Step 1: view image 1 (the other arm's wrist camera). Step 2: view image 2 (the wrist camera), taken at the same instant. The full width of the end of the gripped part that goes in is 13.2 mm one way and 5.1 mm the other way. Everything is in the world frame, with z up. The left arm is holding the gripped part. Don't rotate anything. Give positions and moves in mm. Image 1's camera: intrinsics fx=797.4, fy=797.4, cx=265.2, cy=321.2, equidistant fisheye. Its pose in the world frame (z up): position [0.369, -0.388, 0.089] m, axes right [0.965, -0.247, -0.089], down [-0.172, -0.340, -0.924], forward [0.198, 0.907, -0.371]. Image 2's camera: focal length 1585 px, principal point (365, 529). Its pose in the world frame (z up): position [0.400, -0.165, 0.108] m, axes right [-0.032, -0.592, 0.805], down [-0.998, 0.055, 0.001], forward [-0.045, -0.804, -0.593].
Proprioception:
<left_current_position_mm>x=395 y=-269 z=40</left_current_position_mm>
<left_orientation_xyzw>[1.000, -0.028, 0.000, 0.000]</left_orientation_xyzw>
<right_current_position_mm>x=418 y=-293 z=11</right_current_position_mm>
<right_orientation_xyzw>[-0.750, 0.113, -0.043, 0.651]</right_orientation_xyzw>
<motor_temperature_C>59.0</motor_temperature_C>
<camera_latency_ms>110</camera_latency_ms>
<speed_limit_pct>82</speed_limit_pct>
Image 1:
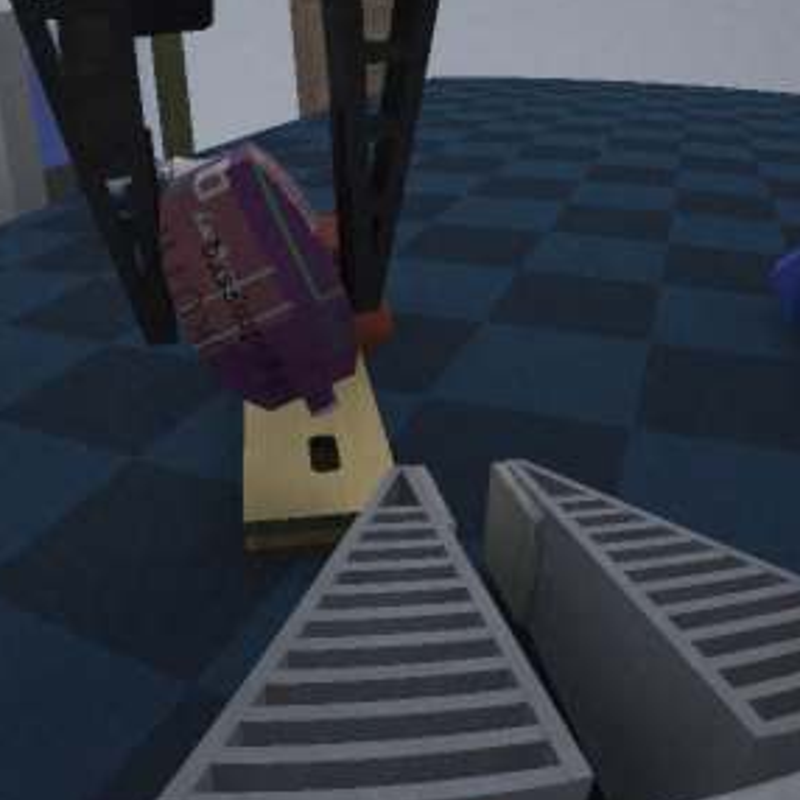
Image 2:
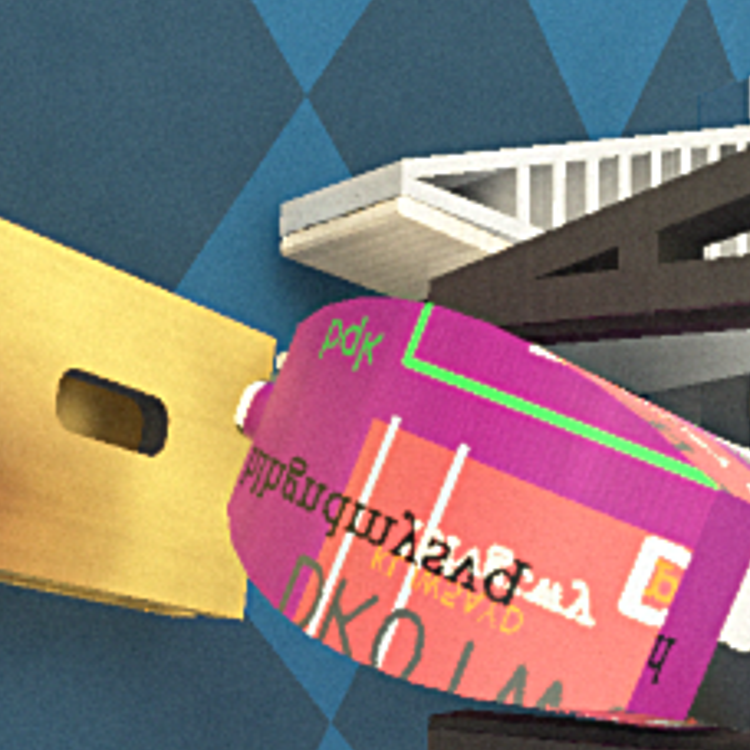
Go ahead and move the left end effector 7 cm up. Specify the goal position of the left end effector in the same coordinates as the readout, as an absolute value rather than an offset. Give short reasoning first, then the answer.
Now at x=395 y=-269 z=40
Move by x=0 y=0 z=70
x: 395 + 0 = 395
y: -269 + 0 = -269
z: 40 + 70 = 110
Final answer: x=395 y=-269 z=110

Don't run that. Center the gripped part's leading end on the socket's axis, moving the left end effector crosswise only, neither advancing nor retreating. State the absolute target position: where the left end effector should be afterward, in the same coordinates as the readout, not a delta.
x=396 y=-263 z=40
